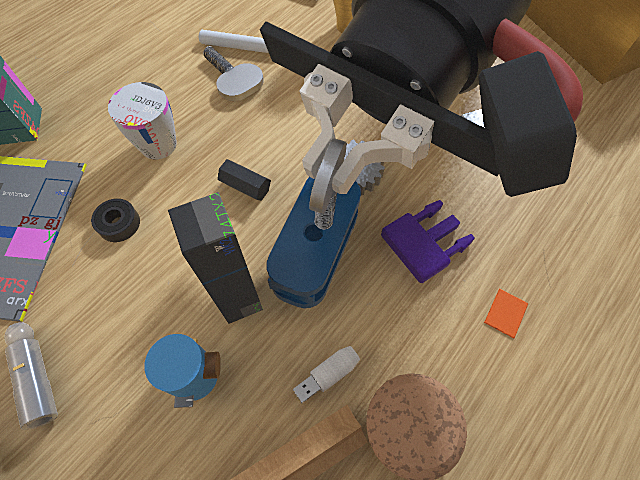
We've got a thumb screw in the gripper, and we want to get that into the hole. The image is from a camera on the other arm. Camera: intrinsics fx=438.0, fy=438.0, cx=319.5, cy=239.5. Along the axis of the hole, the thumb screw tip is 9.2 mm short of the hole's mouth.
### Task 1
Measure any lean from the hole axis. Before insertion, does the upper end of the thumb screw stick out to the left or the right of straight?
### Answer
right
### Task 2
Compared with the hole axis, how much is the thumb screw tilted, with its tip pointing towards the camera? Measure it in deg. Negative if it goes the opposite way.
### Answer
+1
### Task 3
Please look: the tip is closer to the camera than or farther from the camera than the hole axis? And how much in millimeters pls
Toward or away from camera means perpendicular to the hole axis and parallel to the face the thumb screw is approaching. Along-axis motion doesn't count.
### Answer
Farther, 1 mm
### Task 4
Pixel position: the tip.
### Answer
(323, 221)
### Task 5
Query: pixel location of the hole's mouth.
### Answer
(314, 231)
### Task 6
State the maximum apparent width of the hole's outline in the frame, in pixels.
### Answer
19 px
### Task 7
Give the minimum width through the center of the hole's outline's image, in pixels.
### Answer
17 px
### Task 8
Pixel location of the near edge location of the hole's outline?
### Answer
(314, 240)
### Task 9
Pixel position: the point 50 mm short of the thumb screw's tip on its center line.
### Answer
(329, 164)
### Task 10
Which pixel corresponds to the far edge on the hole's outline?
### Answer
(314, 223)
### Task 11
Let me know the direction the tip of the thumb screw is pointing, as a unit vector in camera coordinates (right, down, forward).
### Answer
[-0.05, 0.47, 0.88]
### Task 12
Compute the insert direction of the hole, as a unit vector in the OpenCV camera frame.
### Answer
[-0.01, 0.44, 0.90]
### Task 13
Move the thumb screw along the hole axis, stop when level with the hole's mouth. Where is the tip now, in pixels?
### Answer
(323, 229)
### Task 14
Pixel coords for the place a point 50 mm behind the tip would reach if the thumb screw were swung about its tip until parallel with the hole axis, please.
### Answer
(325, 166)
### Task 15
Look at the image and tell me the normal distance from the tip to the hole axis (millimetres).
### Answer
5 mm
